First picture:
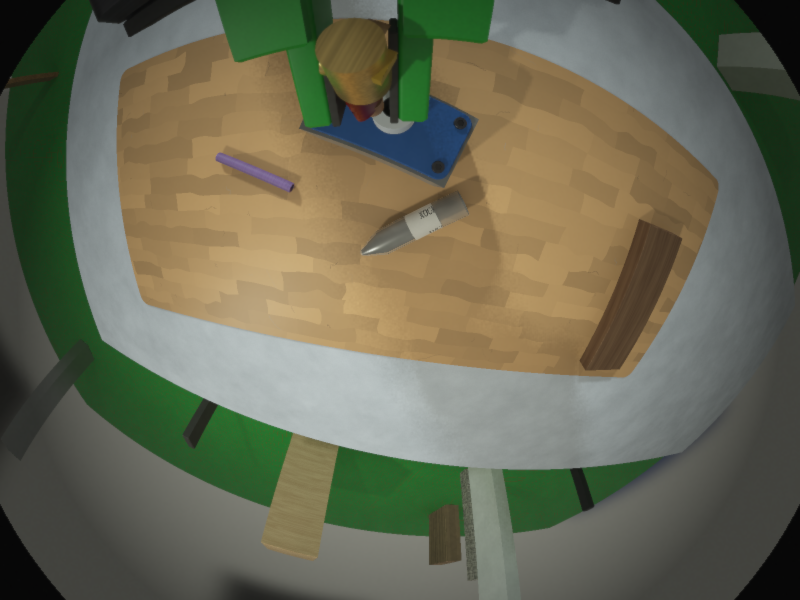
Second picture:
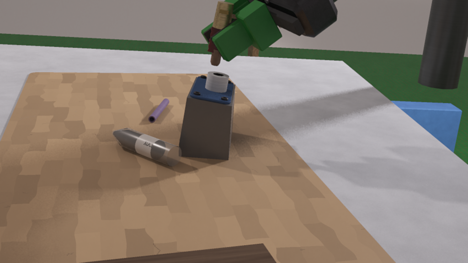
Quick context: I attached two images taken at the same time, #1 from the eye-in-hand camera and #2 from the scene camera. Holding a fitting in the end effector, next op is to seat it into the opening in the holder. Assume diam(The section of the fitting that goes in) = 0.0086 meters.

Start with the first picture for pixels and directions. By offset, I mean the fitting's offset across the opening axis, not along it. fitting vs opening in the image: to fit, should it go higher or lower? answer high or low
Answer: high
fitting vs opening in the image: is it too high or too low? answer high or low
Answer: low
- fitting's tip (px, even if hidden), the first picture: (372, 107)
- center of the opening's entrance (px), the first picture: (393, 106)
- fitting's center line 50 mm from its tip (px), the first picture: (352, 51)
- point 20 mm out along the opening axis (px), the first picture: (393, 91)
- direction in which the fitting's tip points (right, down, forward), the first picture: [-0.01, -0.42, 0.91]
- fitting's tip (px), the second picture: (214, 65)
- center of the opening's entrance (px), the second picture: (218, 74)
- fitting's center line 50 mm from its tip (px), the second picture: (225, 6)
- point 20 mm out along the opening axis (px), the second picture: (222, 51)
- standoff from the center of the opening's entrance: 6.0 mm
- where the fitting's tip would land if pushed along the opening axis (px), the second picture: (213, 71)
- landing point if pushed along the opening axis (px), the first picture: (373, 111)
